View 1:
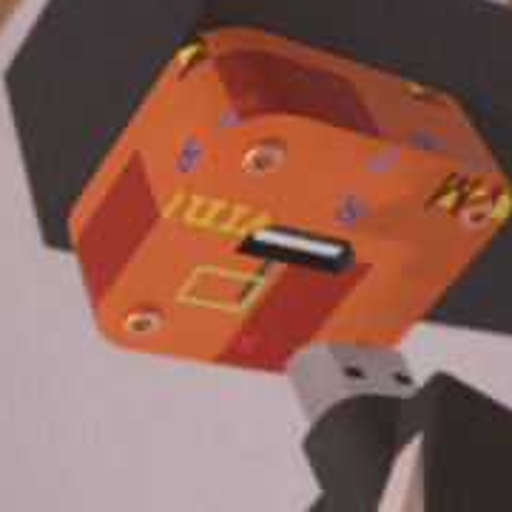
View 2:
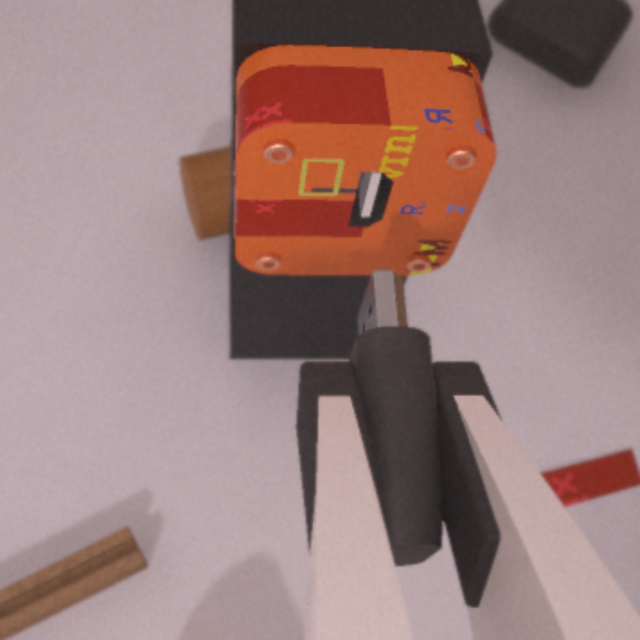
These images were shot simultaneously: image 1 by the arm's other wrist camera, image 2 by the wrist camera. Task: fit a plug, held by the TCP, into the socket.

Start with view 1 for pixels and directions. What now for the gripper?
It's lined up and straight, so push it straight in.
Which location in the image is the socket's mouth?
(301, 248)
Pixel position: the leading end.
(350, 358)
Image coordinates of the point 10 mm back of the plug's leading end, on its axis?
(388, 435)
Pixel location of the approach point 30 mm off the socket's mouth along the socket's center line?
(406, 469)
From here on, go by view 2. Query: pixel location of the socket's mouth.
(371, 200)
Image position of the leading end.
(380, 293)
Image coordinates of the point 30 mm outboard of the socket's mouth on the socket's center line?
(388, 389)
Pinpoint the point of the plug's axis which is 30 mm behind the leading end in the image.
(396, 504)
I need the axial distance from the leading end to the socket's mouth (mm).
15.7 mm
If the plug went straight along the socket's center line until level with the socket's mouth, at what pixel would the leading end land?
(371, 200)
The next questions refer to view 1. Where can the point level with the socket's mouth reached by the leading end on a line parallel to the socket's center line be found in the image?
(299, 248)
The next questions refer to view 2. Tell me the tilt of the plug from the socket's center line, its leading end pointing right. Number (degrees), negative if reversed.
0
